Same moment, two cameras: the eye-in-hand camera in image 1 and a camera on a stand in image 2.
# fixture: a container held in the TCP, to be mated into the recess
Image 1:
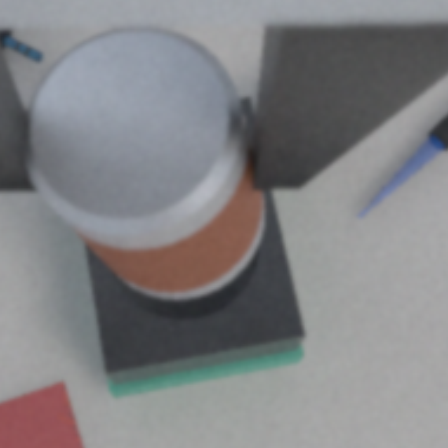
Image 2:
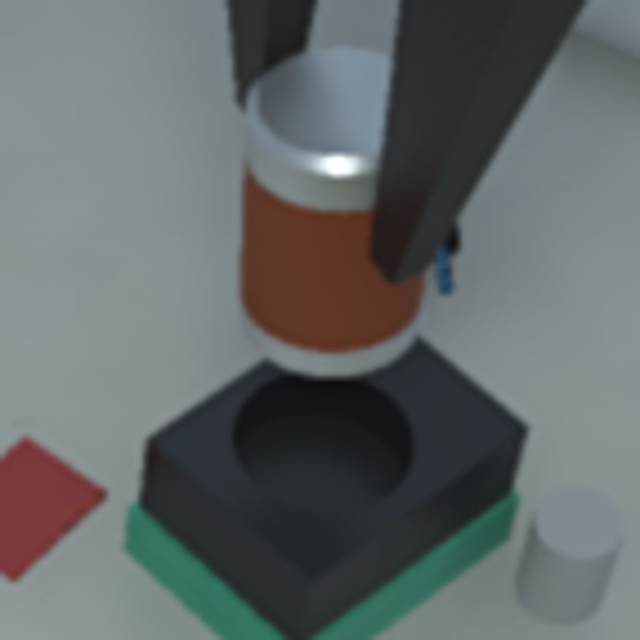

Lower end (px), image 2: (329, 320)
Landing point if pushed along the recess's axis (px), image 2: (306, 449)
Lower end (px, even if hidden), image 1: (179, 216)
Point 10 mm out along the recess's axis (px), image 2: (329, 408)
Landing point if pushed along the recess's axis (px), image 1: (184, 261)
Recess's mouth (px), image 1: (183, 243)
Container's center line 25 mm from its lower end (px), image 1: (159, 178)

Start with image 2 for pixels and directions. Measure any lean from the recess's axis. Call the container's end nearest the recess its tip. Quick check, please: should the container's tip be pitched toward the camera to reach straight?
No

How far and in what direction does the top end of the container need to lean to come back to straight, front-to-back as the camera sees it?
5° toward the camera
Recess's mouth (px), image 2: (323, 440)
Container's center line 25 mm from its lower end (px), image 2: (335, 222)
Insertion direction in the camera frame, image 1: [0.04, 0.33, 0.94]

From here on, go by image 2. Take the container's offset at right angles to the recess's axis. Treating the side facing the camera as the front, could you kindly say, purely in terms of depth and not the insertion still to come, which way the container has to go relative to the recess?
Toward the back

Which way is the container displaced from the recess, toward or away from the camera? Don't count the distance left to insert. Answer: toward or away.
toward
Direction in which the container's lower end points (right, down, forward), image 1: [0.17, 0.32, 0.93]
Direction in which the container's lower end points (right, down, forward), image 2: [0.05, 0.62, 0.78]

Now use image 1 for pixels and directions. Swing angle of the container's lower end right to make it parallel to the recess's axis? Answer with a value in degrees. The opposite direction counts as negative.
-7

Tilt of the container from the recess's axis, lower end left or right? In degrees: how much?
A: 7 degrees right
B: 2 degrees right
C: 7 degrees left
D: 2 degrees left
A

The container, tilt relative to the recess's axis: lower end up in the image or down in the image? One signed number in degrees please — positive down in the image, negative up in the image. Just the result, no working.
0
